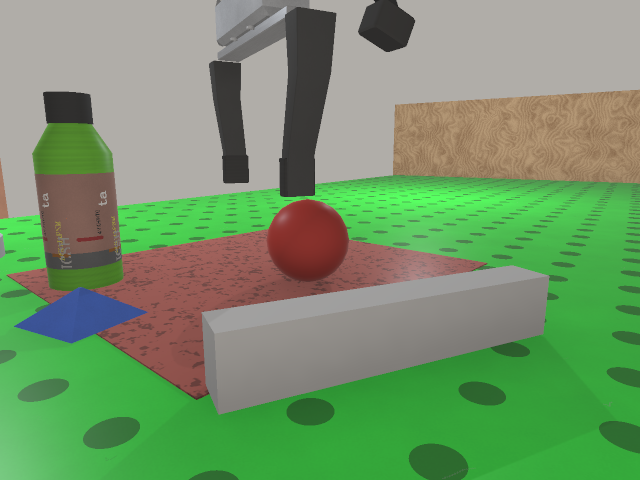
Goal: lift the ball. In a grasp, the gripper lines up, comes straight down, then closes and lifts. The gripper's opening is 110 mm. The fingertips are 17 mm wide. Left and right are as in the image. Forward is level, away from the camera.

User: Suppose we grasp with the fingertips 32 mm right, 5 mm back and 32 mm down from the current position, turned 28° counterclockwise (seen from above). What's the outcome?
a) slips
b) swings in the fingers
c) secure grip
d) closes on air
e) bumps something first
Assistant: c
